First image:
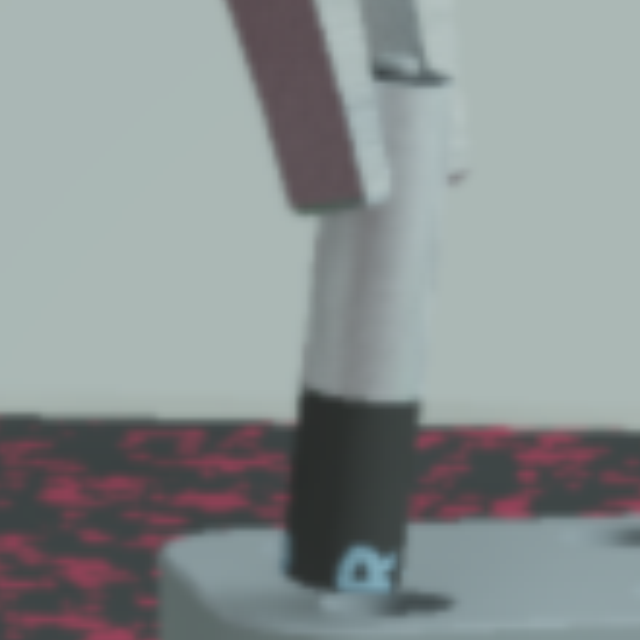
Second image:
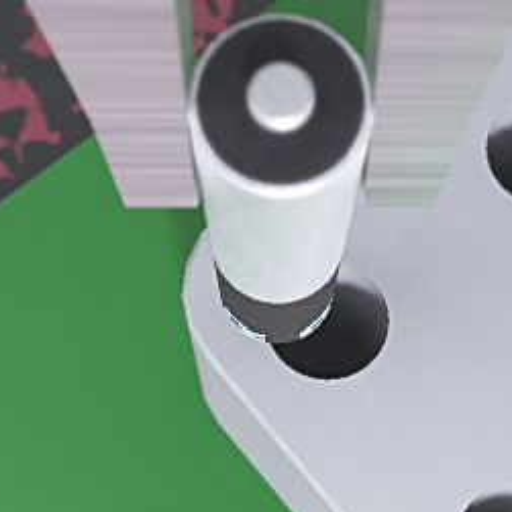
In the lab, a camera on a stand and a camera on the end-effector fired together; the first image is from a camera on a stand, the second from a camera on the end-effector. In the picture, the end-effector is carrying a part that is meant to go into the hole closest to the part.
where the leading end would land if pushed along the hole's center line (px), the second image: [276, 297]
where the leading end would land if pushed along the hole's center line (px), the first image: [340, 610]
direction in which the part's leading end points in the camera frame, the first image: [-0.13, 0.95, 0.28]
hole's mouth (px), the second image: [327, 320]
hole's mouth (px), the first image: [388, 603]
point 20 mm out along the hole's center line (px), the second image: [338, 235]
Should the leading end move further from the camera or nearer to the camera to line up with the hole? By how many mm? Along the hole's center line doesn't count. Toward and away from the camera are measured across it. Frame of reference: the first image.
further, 3.3 mm
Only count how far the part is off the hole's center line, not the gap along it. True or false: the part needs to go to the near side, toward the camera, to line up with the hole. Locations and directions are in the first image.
False
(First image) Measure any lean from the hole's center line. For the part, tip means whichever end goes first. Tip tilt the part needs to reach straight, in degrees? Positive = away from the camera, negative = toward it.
-3.0°
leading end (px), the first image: [340, 580]
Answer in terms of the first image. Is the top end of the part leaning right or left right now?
Right
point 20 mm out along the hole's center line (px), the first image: [387, 373]
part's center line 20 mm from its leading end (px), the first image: [365, 352]
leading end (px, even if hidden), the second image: [276, 288]
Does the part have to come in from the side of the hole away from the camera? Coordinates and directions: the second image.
Yes
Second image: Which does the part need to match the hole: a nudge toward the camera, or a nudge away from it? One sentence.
It needs a nudge toward the camera.
